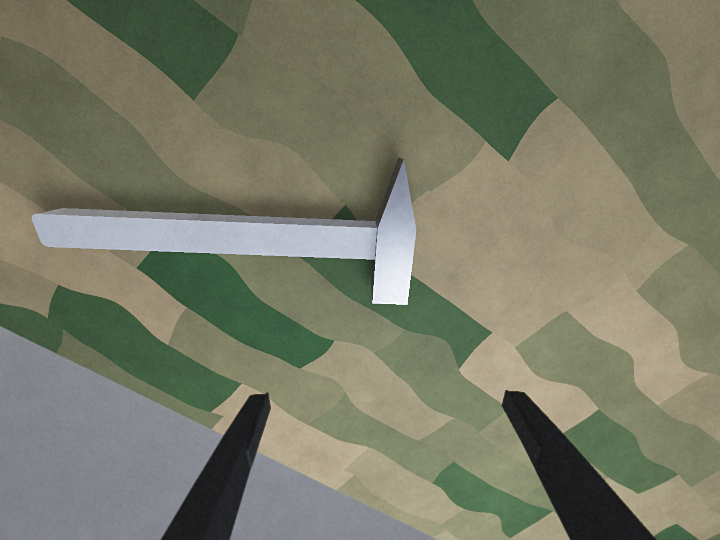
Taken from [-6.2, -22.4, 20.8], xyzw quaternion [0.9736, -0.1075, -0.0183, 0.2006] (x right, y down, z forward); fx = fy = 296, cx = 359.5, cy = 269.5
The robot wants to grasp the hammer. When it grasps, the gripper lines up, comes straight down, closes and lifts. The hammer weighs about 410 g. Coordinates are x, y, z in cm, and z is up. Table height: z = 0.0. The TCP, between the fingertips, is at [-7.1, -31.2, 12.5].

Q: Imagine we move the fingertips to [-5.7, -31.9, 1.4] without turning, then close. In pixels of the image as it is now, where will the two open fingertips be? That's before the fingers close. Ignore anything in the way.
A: [333, 280] and [453, 279]

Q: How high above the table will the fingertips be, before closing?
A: 1.4 cm

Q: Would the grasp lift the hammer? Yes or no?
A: Yes
